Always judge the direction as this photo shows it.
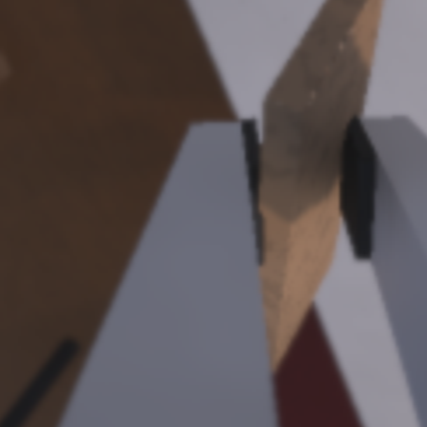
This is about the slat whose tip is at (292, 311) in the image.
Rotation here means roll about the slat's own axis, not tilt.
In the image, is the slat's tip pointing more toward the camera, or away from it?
away
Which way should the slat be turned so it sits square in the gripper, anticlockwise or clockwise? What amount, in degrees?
anticlockwise, 30°
